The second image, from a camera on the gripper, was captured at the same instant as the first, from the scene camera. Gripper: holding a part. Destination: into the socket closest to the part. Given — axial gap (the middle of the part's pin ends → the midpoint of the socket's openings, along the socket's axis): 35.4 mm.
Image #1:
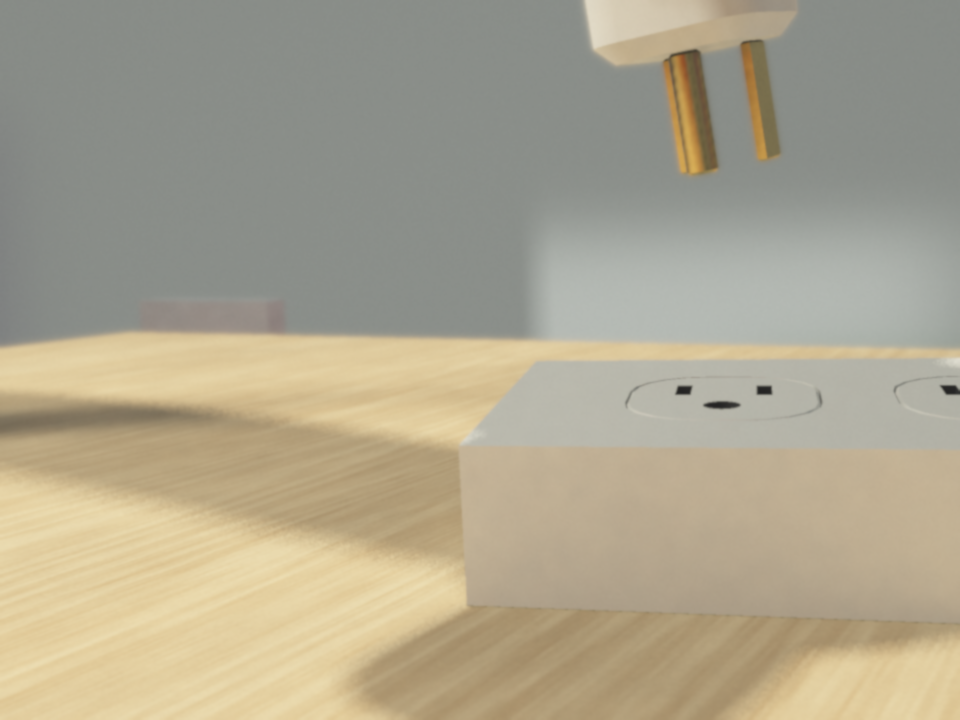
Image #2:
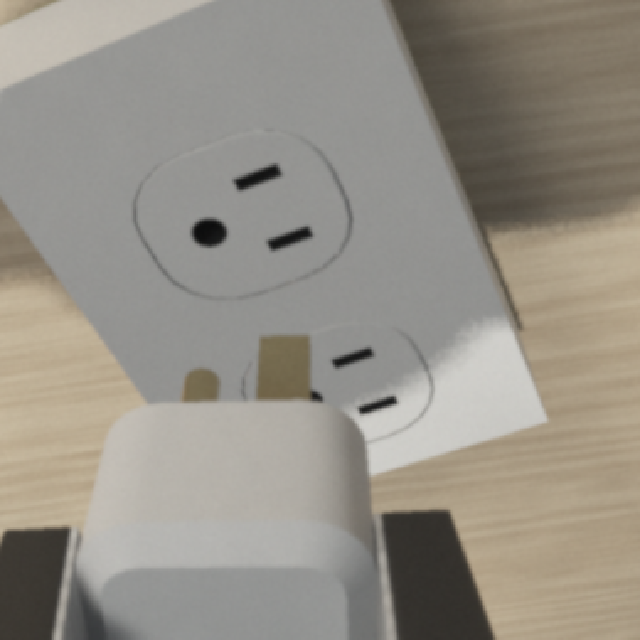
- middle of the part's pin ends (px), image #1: (718, 169)
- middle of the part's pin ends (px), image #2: (247, 379)
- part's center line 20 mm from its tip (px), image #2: (239, 486)
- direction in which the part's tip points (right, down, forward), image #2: [0.04, -0.50, 0.87]

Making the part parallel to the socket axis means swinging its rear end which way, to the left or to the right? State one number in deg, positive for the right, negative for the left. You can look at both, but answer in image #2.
4

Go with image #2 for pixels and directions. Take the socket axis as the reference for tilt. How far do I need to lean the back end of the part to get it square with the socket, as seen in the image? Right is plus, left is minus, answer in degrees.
4°
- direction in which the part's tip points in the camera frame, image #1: [0.19, 0.97, 0.16]
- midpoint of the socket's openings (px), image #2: (243, 220)

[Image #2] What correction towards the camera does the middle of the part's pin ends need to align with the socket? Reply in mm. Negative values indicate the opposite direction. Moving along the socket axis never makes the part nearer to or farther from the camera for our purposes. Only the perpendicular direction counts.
0

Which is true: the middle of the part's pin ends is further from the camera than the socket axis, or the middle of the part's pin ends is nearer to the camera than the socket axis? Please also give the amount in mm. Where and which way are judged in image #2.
0 mm

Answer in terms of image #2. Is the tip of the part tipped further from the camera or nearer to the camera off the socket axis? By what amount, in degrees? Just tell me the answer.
further, 7°

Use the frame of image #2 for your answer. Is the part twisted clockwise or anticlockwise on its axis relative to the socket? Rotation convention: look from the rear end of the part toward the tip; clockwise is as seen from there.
clockwise

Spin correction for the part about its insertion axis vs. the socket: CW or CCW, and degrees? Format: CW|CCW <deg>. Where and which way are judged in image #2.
CCW 20
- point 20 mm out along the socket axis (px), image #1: (721, 270)
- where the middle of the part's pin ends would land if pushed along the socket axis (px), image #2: (243, 218)
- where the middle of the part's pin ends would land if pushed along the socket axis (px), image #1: (721, 396)
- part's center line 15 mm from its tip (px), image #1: (702, 70)
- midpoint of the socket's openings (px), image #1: (722, 396)
